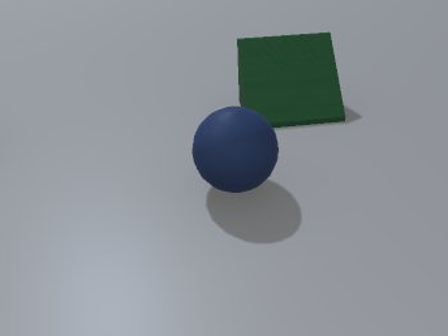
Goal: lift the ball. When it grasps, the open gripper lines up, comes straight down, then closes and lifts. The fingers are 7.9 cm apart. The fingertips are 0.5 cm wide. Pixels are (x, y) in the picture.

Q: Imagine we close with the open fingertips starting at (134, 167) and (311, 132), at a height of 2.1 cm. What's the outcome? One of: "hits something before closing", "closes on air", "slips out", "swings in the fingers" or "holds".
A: holds
